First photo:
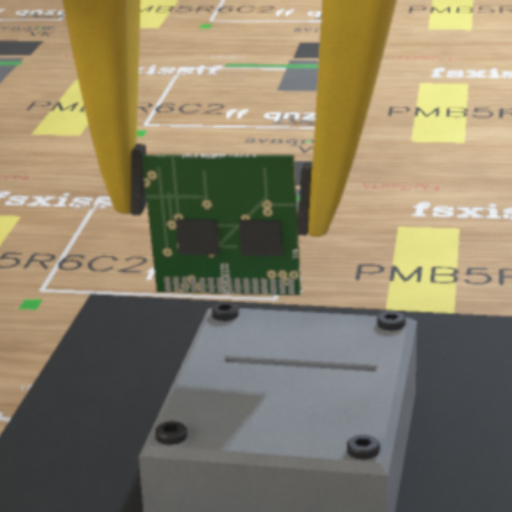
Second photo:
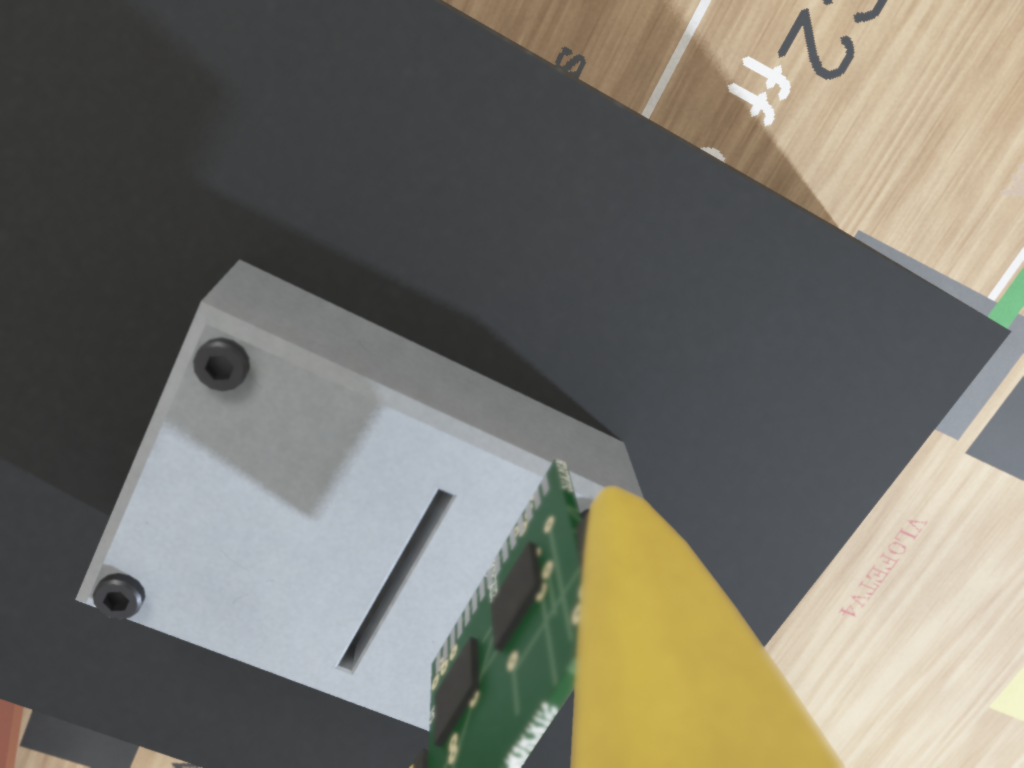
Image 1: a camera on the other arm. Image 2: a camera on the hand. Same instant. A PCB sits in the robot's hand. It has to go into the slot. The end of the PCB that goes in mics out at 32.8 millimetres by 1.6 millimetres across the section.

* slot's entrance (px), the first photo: (299, 363)
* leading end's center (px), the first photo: (228, 292)
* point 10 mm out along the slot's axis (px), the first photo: (298, 323)
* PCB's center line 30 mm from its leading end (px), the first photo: (218, 166)
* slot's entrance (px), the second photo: (392, 585)
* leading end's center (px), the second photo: (496, 567)
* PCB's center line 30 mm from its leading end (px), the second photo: (510, 747)
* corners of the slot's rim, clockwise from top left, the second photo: (438, 489), (453, 496), (351, 672), (337, 667)
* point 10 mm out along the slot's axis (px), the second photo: (386, 631)
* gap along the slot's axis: 12.8 mm
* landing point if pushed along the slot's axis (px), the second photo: (493, 512)
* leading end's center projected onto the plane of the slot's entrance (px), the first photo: (230, 343)
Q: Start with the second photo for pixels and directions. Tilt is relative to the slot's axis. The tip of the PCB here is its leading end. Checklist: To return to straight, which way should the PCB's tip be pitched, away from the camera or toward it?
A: The tip should be pitched 2° toward the camera.
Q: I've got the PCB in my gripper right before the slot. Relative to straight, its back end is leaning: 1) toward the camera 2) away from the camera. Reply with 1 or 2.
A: 1
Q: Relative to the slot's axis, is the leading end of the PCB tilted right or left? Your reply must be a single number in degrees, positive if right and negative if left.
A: -1
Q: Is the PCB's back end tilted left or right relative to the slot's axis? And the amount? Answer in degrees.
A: right, 1 deg
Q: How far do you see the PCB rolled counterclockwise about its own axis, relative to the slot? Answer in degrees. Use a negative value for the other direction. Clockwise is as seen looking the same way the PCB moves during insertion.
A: 0
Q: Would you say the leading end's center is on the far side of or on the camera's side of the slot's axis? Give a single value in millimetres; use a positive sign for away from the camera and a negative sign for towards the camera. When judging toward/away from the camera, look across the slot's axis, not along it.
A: -12.6
